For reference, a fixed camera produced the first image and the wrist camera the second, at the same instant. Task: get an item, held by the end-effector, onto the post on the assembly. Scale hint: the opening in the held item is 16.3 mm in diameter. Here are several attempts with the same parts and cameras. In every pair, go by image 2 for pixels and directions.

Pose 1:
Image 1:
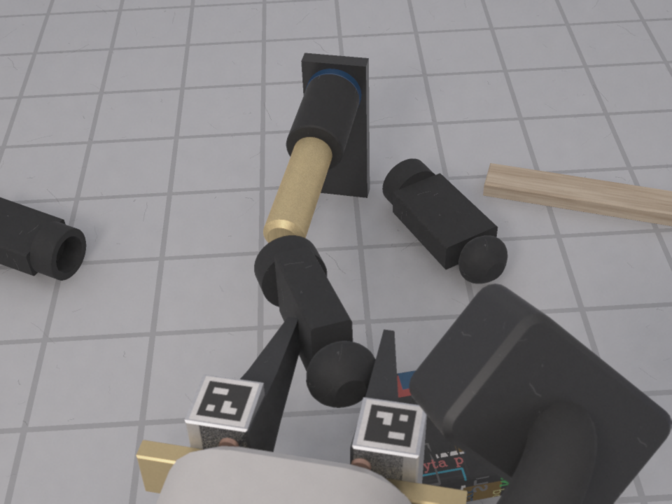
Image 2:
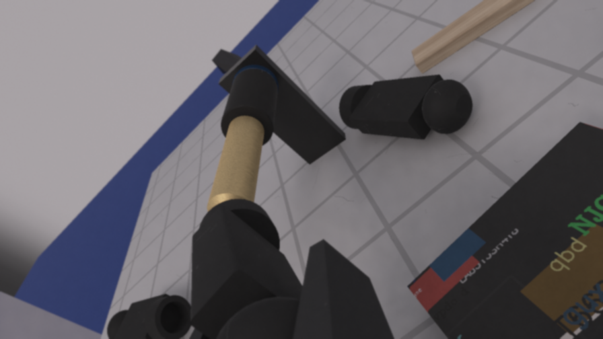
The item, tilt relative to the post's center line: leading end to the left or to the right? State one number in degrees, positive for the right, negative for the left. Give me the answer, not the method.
-9.1

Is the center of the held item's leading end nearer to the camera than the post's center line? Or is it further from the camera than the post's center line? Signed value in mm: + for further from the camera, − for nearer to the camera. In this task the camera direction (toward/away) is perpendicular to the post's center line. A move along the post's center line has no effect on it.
-1.8

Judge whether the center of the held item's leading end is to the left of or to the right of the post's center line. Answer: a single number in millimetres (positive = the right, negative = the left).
3.4

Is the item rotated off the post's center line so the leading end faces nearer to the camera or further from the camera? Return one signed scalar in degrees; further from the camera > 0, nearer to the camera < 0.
30.2

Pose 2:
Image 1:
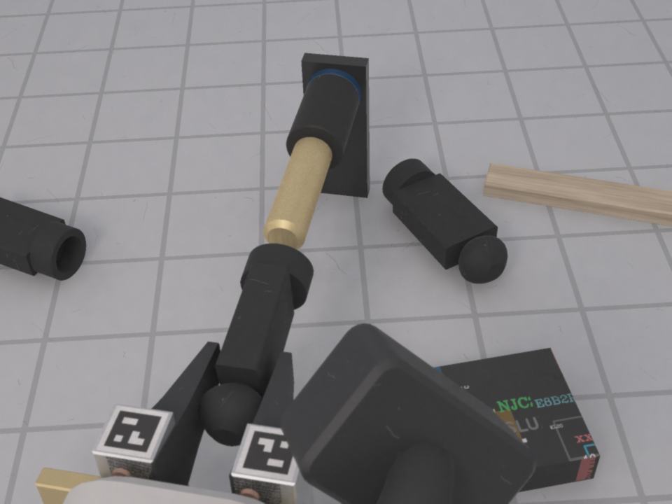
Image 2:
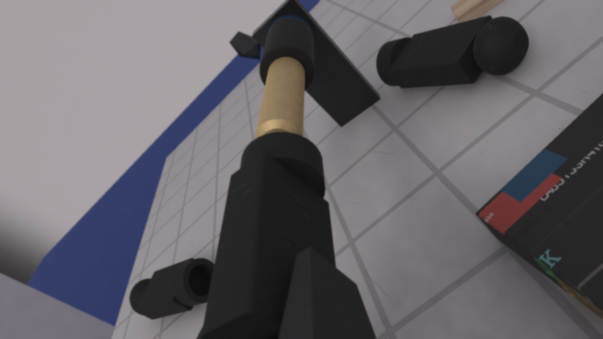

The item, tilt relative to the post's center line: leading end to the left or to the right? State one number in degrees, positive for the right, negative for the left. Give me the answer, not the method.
-2.7

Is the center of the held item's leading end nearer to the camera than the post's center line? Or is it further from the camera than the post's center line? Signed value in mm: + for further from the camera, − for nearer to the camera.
-1.9

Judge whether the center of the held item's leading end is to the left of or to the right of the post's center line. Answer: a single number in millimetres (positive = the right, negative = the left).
1.7

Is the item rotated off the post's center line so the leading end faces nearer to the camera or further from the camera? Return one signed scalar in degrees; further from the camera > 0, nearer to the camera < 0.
-2.6

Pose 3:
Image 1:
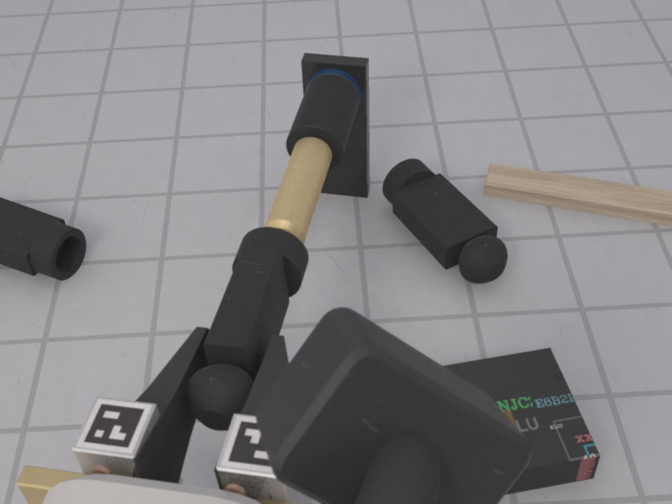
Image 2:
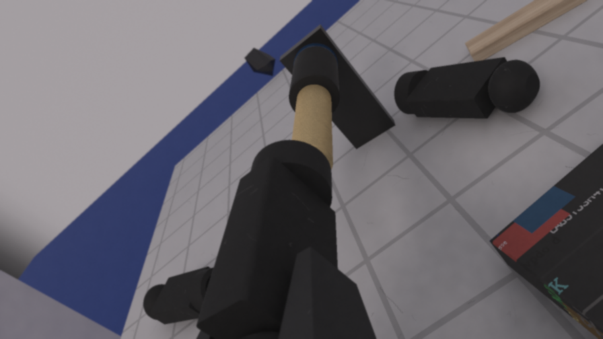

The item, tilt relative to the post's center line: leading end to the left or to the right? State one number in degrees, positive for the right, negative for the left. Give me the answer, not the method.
0.0

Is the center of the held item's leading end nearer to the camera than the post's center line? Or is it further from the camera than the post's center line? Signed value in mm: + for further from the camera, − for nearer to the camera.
-10.1

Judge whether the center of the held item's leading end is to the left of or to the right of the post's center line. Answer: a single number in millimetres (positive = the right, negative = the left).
-5.8

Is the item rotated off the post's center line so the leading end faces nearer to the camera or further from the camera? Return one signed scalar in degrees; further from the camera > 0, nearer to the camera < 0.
0.0

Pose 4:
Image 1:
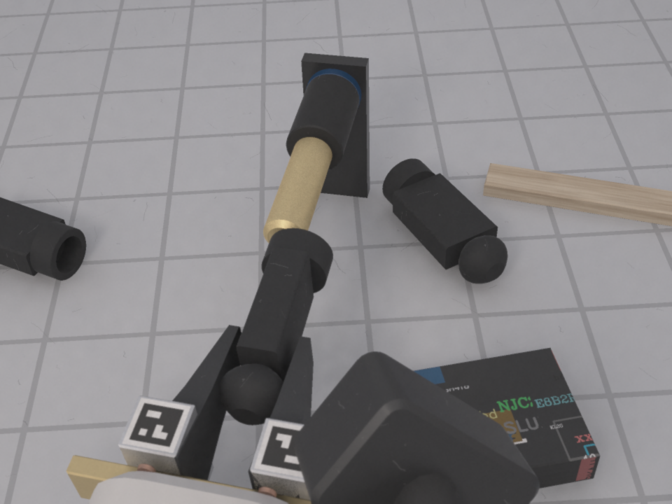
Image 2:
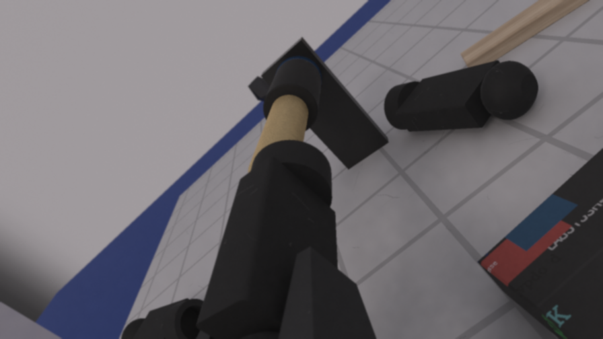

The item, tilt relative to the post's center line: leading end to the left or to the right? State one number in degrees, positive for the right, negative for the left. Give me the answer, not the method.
-3.1

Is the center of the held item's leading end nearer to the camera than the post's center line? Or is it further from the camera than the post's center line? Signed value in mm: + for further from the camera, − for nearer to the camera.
-5.2

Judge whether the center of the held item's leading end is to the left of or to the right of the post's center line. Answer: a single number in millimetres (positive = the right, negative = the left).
5.3

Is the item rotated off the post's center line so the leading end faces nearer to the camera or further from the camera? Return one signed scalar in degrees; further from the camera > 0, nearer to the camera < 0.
-4.3

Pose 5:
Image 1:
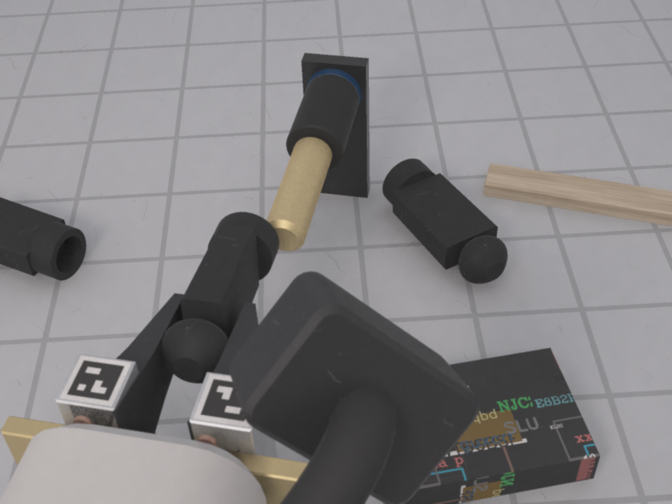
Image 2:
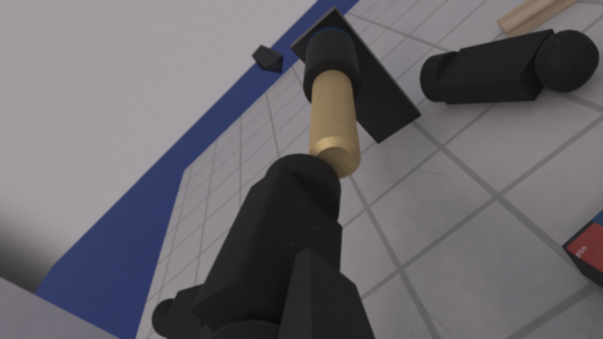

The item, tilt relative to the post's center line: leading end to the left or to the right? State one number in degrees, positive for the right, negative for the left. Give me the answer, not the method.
4.8

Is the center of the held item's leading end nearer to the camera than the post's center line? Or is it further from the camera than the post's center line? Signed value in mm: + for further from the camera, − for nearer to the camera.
7.9

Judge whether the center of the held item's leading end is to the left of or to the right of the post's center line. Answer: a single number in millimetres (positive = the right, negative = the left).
-9.1

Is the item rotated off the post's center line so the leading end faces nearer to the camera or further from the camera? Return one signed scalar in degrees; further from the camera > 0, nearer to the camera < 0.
7.2
